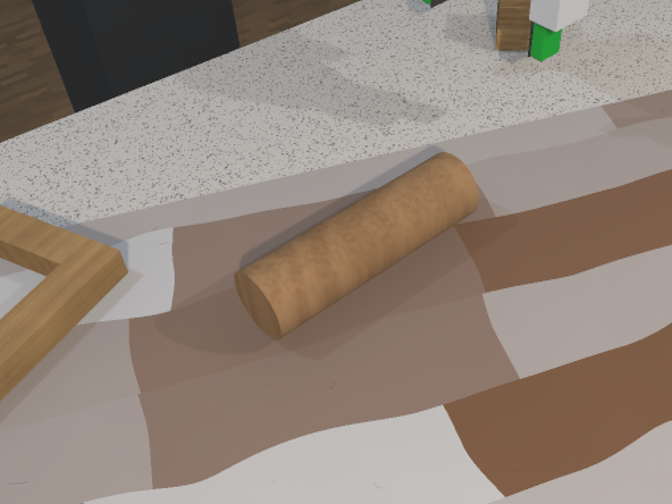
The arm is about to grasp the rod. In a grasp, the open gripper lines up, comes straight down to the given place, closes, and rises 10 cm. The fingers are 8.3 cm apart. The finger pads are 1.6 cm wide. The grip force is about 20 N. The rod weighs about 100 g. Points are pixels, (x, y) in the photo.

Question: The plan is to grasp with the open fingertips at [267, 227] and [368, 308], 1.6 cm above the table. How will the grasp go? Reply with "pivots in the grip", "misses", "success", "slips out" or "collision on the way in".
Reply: success
